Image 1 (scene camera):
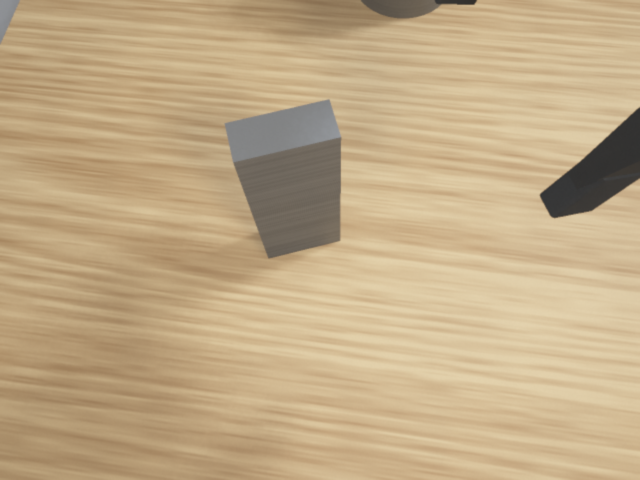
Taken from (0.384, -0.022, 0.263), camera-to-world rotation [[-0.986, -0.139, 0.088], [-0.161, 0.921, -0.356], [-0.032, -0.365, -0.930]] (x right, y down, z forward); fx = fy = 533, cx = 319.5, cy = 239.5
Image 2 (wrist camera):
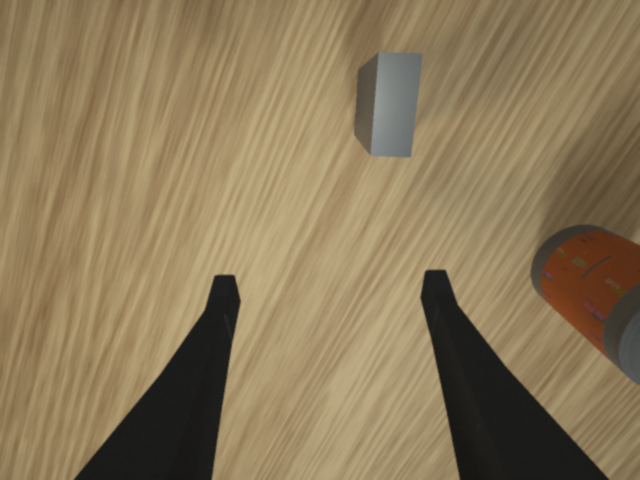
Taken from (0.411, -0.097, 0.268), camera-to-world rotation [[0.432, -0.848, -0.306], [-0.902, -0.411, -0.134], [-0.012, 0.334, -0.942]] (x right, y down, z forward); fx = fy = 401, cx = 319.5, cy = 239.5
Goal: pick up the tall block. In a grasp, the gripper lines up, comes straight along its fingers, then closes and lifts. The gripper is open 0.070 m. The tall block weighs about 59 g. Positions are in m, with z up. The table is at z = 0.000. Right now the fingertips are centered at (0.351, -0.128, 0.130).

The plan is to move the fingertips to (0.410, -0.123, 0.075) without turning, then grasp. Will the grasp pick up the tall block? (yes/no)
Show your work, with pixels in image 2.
Open fingertips: (300, 128) and (451, 123)
Their height above the table: 0.075 m
Way in: clear.
The fingers overlap it by 0.029 m from their tips.
Width at the pads: 0.017 m
Once gripped, the pads press on it head-on.
Weight: about 59 g
Center of mass: (379, 104)
The pads can hold that.
Answer: yes

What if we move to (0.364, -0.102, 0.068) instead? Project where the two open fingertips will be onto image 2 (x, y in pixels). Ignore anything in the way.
(225, 193) and (362, 189)

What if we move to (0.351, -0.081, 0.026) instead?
(202, 182) and (316, 179)

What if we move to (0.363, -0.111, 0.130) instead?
(207, 244) and (398, 239)

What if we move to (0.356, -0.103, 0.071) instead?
(219, 208) and (357, 204)
